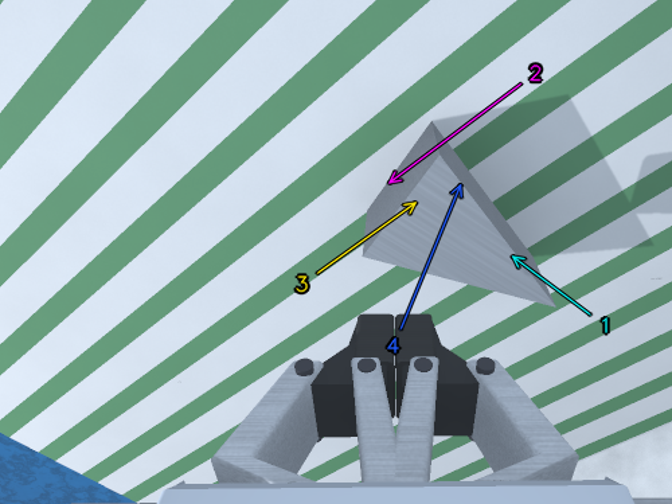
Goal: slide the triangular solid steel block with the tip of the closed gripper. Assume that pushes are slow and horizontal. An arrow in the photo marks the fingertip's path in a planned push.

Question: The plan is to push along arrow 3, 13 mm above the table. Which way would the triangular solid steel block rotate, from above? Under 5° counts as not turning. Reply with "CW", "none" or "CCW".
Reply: CW
